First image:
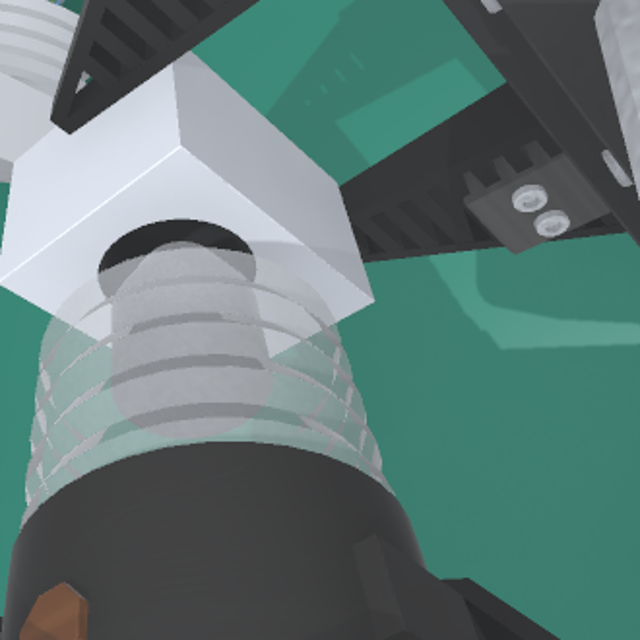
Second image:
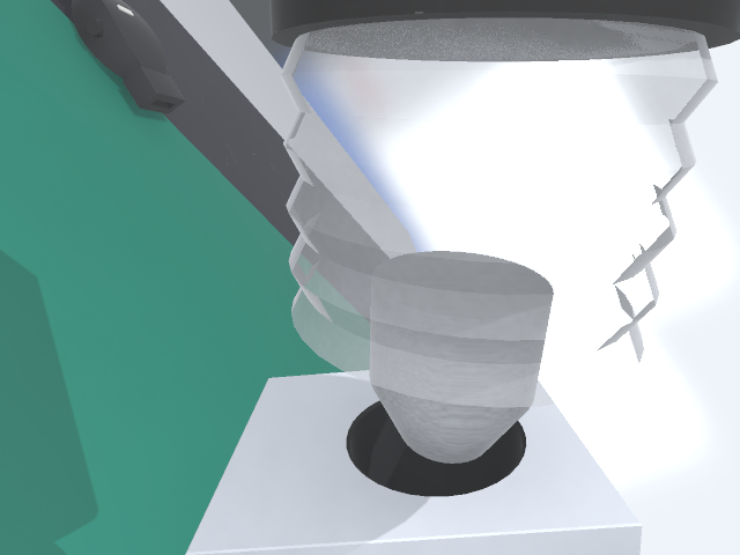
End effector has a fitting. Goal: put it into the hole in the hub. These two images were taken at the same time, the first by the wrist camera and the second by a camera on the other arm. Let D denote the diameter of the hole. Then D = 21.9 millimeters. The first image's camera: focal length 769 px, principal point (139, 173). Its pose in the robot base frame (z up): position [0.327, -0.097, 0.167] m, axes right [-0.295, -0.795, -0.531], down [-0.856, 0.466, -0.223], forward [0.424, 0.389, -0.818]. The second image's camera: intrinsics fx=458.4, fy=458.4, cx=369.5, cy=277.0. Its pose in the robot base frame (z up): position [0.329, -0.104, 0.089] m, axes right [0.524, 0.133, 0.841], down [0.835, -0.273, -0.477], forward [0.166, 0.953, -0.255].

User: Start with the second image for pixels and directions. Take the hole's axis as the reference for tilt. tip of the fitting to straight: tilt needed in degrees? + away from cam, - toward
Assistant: -6°
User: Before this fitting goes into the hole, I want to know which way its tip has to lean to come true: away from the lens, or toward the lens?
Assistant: Toward the lens
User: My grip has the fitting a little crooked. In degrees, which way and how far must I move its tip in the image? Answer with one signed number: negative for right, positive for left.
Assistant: -7°
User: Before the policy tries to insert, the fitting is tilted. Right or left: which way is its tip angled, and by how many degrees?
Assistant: Left, 7 degrees
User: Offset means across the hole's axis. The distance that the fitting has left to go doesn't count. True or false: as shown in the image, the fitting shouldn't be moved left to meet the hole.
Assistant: False
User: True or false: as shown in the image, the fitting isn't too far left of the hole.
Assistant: True
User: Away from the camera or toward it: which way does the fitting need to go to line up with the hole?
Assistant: away
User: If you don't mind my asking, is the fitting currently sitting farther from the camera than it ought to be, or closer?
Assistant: closer
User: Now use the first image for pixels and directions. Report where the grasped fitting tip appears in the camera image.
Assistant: (180, 273)
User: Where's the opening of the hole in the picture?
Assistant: (177, 275)
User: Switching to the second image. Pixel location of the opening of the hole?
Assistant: (433, 432)
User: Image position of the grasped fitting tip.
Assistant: (444, 430)
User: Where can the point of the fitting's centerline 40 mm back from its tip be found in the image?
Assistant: (479, 84)
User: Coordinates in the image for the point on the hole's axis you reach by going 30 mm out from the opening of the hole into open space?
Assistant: (418, 200)
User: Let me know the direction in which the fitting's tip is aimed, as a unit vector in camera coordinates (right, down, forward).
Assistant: [-0.02, 0.93, 0.37]
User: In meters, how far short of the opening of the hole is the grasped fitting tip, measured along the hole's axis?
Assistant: 0.001 m
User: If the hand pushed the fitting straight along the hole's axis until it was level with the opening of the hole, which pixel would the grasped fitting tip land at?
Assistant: (445, 439)
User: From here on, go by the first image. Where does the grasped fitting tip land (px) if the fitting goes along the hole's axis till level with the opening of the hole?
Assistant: (179, 265)
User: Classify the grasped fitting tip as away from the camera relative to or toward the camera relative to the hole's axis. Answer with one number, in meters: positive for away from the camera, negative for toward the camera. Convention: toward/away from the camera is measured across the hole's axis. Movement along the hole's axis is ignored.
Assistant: -0.002
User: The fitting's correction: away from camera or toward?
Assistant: Away from the camera.
